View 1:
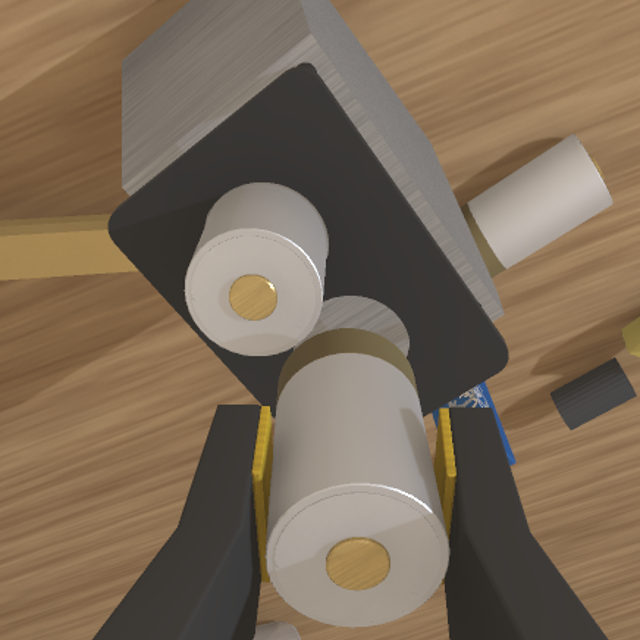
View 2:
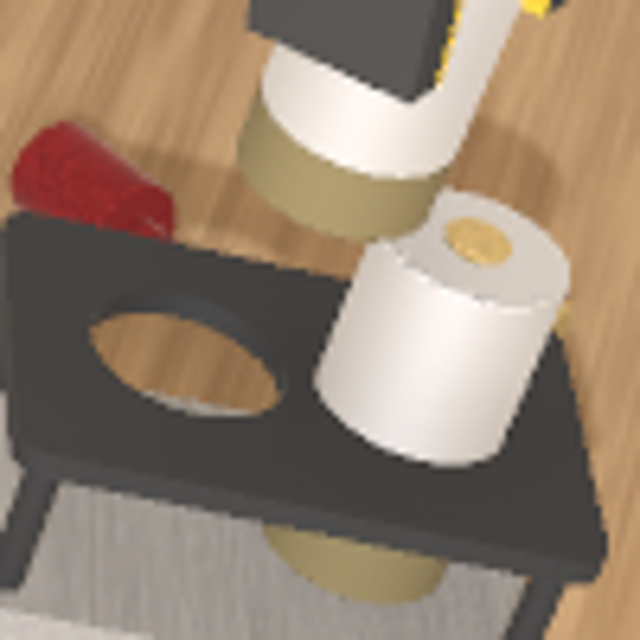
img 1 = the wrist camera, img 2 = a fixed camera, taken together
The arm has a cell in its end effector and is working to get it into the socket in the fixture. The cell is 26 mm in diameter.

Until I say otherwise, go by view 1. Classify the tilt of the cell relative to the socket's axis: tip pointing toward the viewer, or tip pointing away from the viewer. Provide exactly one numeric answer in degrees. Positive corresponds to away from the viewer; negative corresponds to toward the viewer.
2
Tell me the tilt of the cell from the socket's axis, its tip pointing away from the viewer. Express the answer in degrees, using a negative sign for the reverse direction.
2
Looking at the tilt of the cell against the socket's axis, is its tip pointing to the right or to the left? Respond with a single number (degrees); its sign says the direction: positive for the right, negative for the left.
-2
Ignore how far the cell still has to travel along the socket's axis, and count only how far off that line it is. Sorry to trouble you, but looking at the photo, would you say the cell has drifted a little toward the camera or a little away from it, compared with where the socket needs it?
toward
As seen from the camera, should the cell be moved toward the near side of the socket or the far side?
far
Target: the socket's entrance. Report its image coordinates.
(350, 350)
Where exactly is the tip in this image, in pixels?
(346, 390)
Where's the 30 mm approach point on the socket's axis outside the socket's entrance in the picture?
(349, 422)
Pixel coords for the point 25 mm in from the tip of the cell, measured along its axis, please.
(351, 463)
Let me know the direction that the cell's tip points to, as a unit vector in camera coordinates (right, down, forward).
[-0.03, -0.53, 0.85]
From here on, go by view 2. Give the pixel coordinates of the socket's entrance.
(189, 353)
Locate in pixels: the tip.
(333, 177)
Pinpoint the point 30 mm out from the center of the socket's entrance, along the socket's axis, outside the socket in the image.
(260, 166)
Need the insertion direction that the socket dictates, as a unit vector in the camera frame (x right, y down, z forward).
[-0.25, 0.76, 0.60]
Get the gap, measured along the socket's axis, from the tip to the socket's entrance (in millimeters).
34
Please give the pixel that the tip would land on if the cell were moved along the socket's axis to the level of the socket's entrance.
(251, 388)
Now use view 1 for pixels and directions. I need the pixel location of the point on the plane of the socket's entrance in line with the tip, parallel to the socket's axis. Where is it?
(348, 312)
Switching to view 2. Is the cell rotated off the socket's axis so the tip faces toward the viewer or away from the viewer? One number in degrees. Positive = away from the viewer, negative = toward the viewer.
3
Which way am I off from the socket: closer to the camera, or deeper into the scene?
Closer to the camera.
